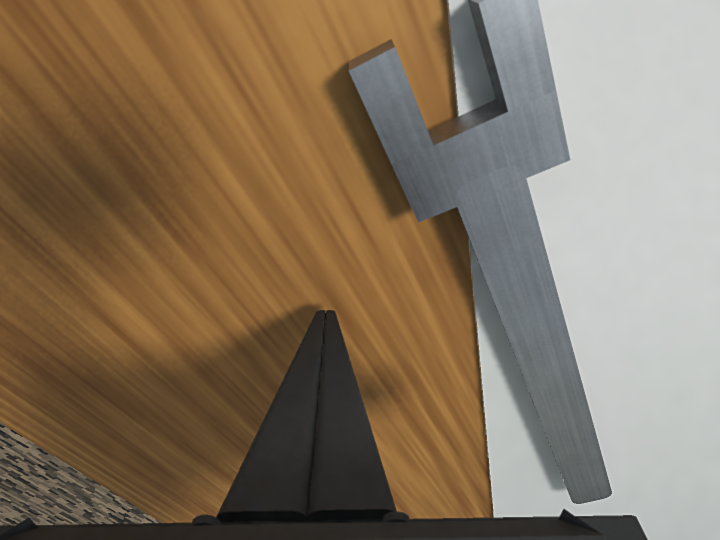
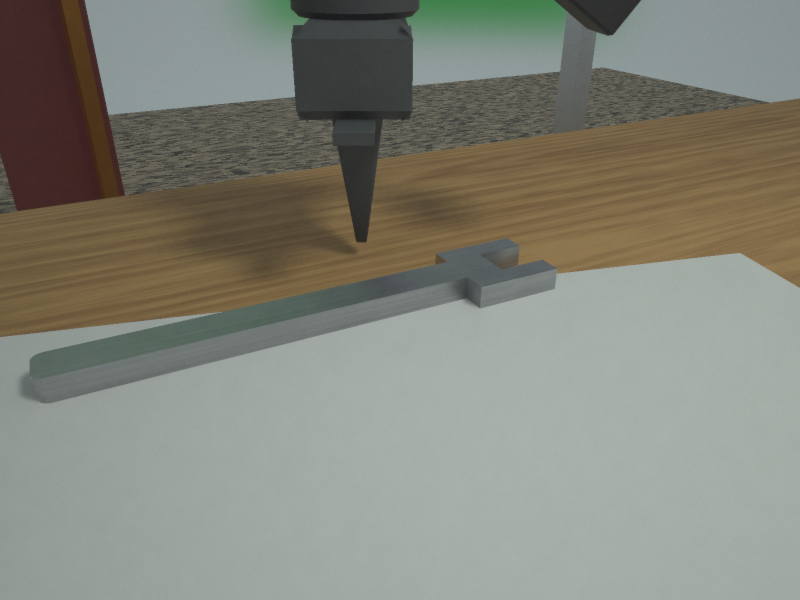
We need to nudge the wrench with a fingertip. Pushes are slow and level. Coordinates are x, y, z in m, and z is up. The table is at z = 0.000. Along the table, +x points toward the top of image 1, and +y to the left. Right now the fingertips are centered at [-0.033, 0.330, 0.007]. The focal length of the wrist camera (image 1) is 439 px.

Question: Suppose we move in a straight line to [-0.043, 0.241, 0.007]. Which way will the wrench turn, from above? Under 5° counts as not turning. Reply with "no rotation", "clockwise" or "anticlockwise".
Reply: no rotation
